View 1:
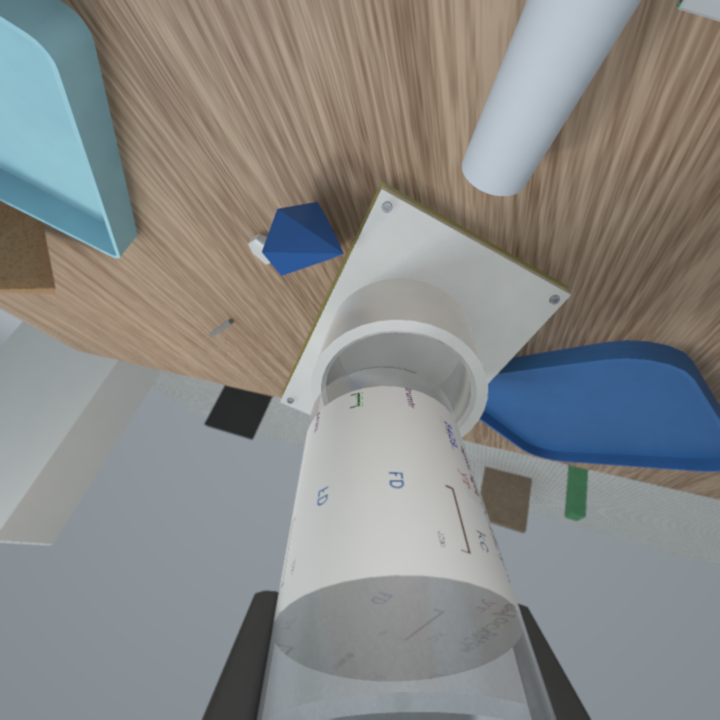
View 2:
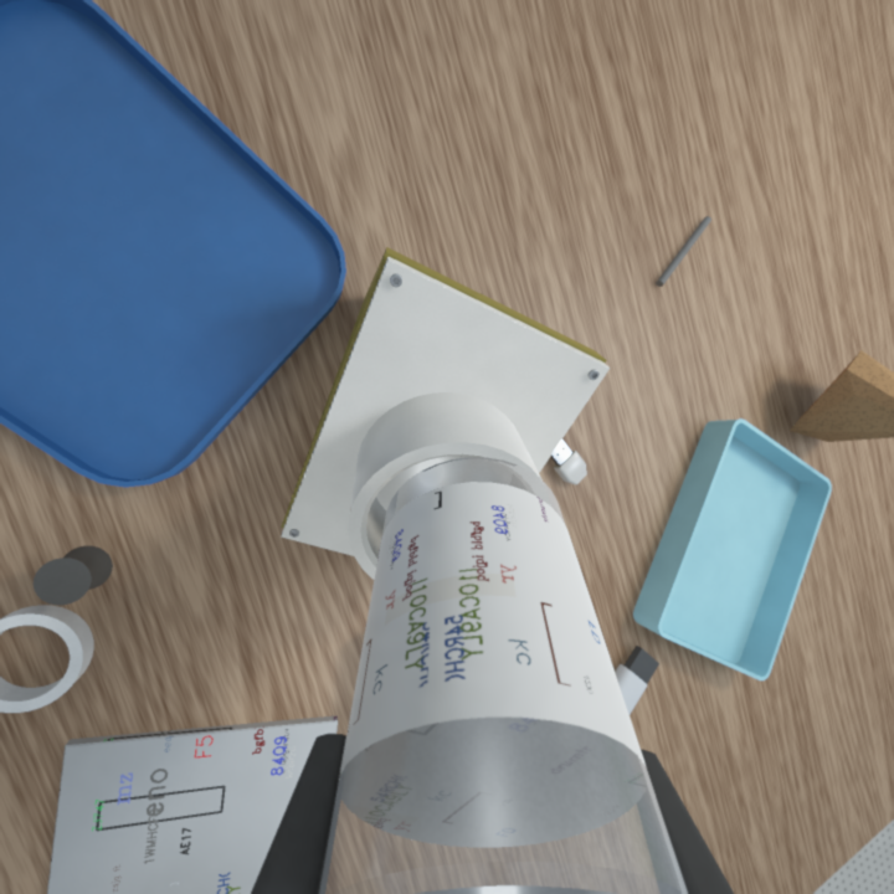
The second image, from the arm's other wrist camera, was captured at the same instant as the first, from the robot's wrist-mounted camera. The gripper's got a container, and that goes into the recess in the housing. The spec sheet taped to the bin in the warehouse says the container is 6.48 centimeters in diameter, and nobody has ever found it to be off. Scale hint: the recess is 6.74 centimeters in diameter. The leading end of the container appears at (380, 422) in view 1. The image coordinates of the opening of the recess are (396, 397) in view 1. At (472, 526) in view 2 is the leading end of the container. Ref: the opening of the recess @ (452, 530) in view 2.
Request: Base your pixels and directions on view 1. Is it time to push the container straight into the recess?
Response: No. Swing the container's tail end 6 degrees left and 2 degrees farther from the camera, pivoting on its leading end. Move the container 7 mm right and 9 mm closer to the camera. Then slide it straight in.
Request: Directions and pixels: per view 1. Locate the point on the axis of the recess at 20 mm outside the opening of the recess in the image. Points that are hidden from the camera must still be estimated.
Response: (395, 428)
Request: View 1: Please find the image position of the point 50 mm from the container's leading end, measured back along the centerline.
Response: (388, 523)
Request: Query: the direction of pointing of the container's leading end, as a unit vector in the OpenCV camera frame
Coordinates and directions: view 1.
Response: [0.00, -0.54, 0.84]
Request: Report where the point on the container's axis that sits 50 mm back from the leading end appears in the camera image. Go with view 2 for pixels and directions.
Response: (481, 651)
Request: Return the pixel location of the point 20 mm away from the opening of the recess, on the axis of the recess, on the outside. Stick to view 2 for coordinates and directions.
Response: (458, 568)
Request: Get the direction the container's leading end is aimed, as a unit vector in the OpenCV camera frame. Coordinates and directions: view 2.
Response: [0.00, -0.54, 0.84]
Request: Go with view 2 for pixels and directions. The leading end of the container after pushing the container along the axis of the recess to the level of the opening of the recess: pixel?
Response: (469, 512)
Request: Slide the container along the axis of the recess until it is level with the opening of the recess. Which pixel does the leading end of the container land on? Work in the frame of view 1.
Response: (381, 410)
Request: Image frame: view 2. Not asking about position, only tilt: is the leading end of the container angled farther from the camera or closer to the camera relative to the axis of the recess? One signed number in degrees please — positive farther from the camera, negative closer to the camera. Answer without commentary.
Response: -1
